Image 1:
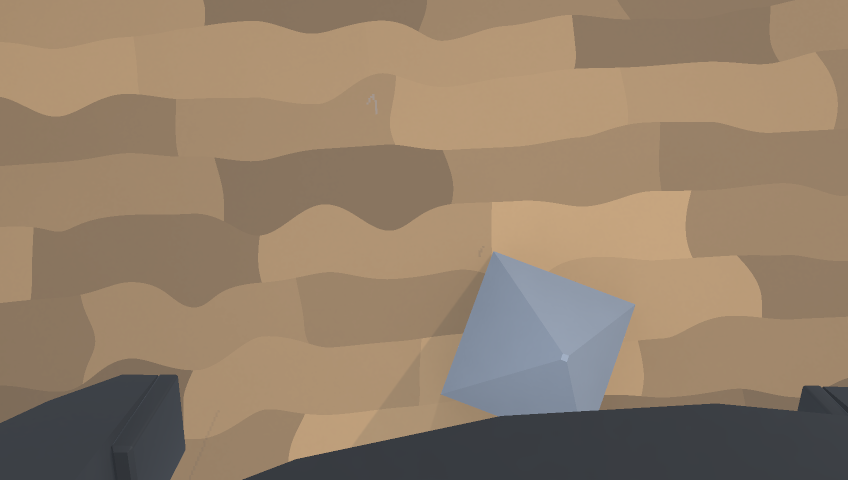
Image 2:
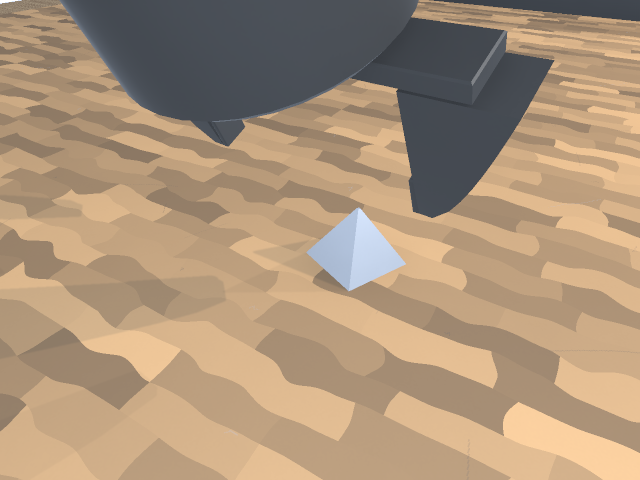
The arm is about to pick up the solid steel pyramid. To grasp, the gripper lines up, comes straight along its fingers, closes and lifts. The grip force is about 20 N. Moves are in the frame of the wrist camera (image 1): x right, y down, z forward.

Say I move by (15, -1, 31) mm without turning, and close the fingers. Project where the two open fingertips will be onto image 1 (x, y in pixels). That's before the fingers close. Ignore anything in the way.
(327, 366) and (787, 374)

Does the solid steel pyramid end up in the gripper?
No

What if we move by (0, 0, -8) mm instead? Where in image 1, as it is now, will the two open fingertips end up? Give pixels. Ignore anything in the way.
(161, 427) and (824, 438)
